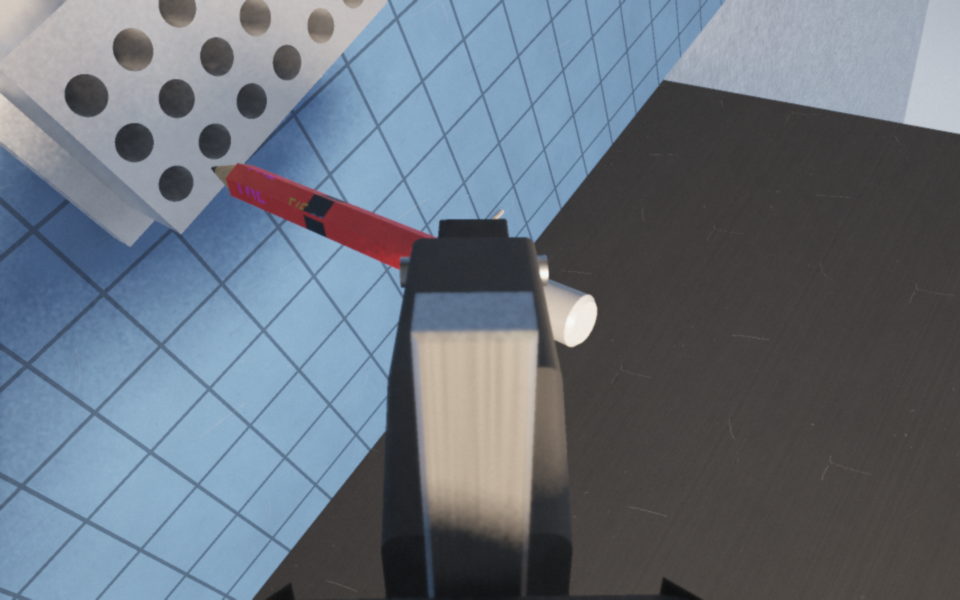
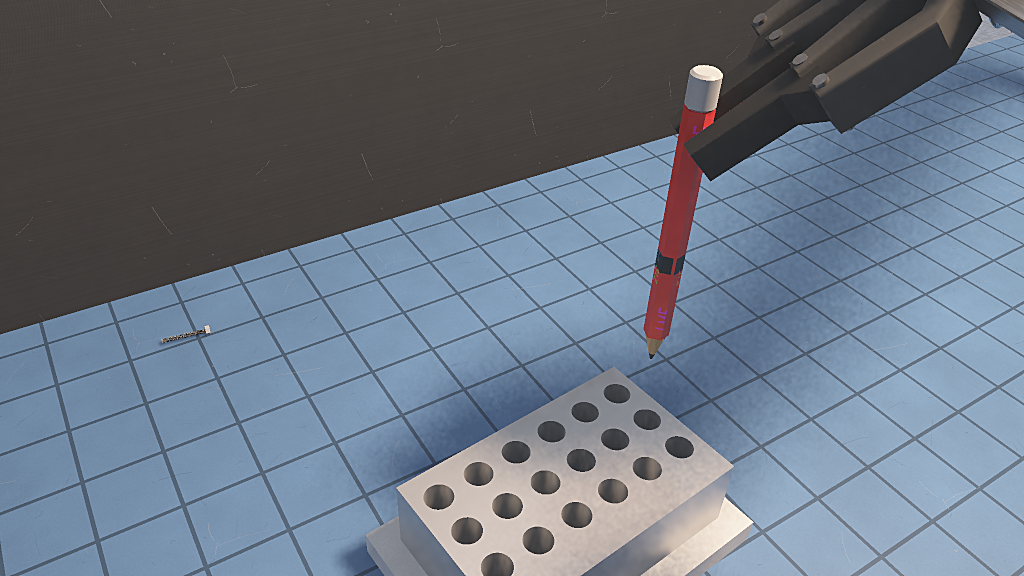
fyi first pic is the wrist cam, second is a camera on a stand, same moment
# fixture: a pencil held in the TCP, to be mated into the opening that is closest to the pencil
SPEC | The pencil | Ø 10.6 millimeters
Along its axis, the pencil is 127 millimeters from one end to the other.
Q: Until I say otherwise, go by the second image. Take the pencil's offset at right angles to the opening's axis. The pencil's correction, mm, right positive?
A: 3 mm

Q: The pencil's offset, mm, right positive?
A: -3 mm

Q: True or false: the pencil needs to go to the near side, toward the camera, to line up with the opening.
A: False

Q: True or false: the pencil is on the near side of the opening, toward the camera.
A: True
